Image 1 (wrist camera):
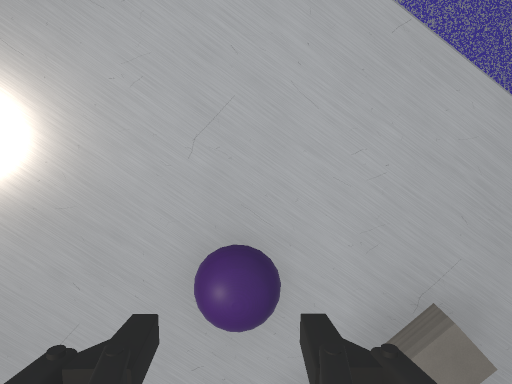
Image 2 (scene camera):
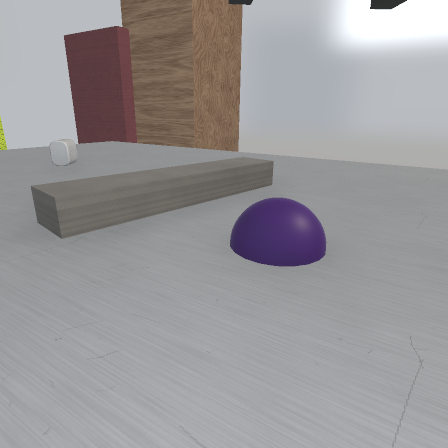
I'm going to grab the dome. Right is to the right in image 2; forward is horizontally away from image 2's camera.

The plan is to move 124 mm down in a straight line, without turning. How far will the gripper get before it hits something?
About 113 mm
